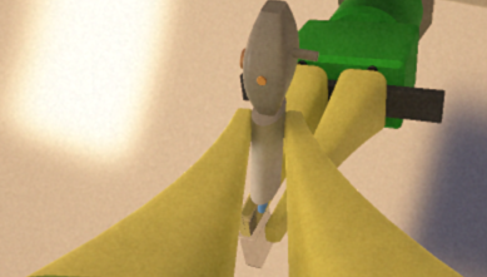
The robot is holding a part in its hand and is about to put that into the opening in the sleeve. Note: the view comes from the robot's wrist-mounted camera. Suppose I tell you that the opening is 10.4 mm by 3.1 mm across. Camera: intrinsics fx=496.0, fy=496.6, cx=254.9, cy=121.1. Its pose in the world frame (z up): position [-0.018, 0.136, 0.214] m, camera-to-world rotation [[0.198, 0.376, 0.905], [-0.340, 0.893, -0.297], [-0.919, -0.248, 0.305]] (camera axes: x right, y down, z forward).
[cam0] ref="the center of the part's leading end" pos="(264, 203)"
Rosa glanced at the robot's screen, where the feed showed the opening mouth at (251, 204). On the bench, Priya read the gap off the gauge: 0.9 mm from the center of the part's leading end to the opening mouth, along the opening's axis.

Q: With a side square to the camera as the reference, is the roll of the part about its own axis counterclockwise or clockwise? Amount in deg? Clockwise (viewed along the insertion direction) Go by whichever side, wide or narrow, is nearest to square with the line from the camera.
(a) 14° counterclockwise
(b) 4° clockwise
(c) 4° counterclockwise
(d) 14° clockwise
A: d
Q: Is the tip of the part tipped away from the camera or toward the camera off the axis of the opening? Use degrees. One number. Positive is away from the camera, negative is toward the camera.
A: 3
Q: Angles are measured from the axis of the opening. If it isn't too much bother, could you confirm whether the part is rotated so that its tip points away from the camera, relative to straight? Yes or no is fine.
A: Yes
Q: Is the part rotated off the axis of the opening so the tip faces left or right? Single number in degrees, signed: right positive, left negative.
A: -9
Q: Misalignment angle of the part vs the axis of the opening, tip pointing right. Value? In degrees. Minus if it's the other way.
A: -9
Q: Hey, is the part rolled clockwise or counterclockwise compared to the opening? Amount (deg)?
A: counterclockwise, 6°
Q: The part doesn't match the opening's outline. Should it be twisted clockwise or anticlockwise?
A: clockwise
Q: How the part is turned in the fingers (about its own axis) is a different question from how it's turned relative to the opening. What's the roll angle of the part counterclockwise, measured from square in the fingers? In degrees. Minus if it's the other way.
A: -14
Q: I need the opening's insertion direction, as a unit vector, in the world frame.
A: [0.86, 0.49, -0.15]
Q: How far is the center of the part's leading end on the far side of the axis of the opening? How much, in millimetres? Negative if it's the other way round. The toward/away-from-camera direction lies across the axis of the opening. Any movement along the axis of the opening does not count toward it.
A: -1.5
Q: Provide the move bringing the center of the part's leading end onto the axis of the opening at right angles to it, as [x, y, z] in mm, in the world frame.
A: [0.1, 1.1, 4.5]
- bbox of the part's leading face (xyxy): [257, 192, 271, 213]
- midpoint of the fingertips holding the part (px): (268, 121)
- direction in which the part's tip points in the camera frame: [-0.02, 0.79, 0.61]
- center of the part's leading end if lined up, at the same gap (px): (250, 202)
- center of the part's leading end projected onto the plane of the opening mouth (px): (265, 205)
